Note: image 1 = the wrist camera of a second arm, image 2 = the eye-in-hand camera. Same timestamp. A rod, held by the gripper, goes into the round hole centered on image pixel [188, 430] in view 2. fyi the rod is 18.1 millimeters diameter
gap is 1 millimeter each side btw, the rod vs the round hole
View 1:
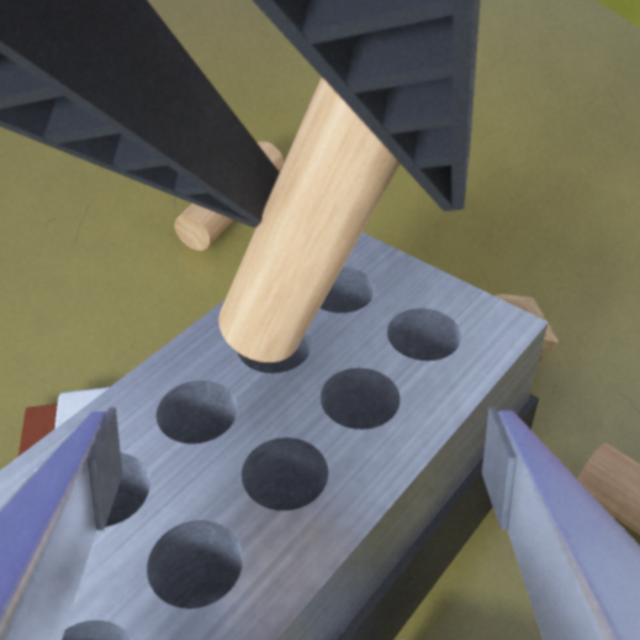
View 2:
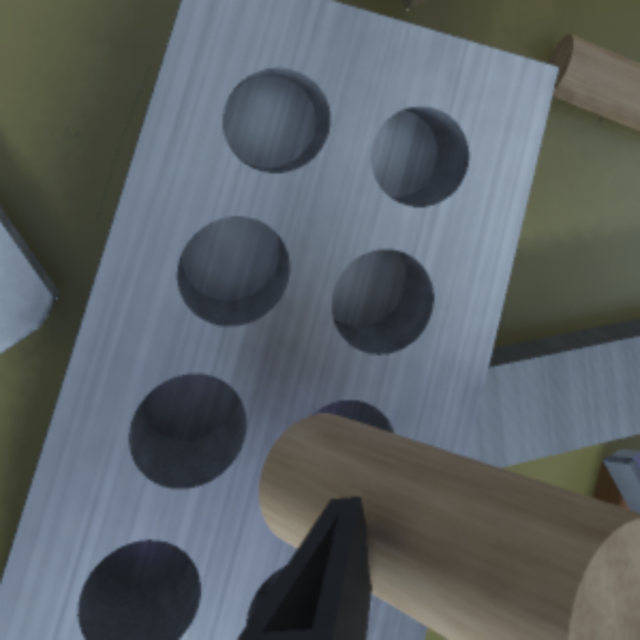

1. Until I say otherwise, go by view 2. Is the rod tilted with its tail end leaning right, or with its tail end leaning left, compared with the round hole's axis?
Right

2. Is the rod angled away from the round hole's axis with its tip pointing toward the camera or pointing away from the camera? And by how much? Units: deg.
Away, 2°

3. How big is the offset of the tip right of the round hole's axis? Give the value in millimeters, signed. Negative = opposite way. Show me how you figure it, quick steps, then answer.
Tip at [316, 477], round hole at [188, 430]
Gap along the axis ≈ 34.9 mm
Pushed straight in, it lands at [295, 409]
Its miss has a component of 109.0 px right
Scale that way ≈ 5.82 px/mm
Offset = 109.0 / 5.82 = 18.7 mm
Answer: +18.7

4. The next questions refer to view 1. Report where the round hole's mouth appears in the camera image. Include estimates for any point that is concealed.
[196, 411]

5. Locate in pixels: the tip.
[260, 327]

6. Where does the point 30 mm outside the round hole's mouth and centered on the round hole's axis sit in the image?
[182, 323]

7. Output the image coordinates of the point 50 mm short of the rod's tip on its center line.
[349, 147]

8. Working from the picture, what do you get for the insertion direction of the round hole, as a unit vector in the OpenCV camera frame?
[0.01, 0.75, 0.66]

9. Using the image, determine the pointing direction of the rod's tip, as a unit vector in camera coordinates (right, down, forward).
[-0.35, 0.65, 0.67]

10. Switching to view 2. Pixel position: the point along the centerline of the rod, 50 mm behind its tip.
[532, 575]

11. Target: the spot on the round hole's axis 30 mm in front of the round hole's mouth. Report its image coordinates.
[184, 494]

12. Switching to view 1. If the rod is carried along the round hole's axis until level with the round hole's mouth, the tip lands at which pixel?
[267, 430]
